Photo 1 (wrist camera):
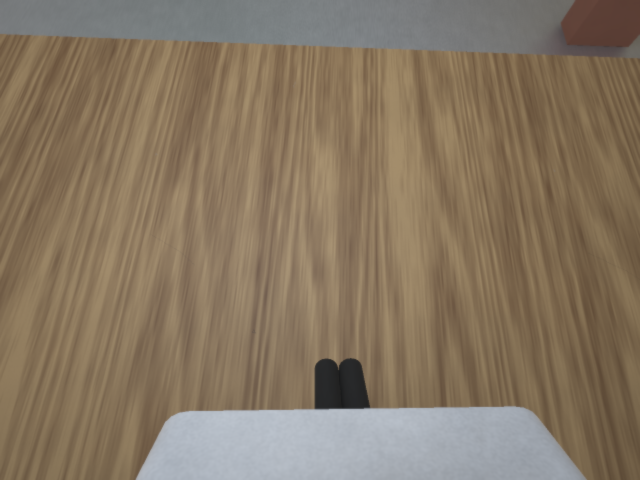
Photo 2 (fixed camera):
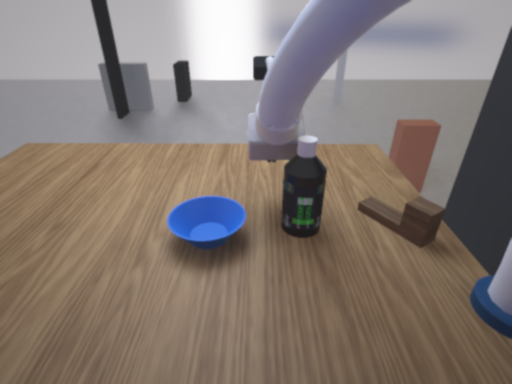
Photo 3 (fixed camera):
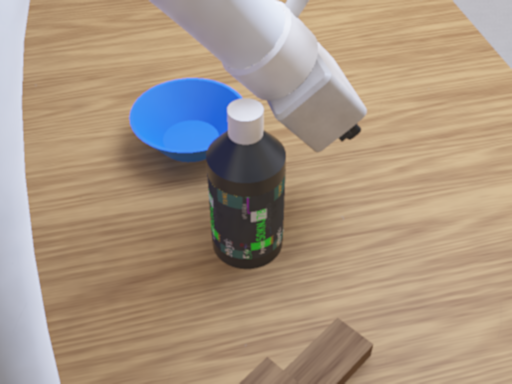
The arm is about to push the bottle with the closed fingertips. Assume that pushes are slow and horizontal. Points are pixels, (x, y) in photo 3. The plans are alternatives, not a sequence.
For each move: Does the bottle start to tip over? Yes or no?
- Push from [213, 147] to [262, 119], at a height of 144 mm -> Yes
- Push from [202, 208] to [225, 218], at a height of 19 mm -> No
